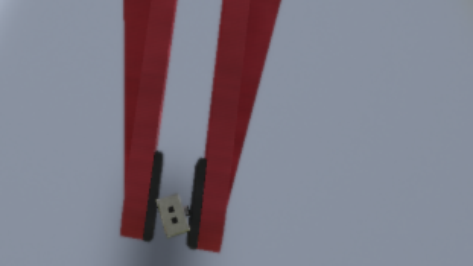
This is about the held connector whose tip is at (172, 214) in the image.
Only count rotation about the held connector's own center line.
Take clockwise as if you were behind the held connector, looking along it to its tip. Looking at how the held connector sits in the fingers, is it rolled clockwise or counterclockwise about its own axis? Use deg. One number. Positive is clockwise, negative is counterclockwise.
+25.6
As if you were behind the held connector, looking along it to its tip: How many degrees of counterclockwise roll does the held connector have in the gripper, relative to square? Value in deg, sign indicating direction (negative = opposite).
-25.6
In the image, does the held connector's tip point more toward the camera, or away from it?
Toward
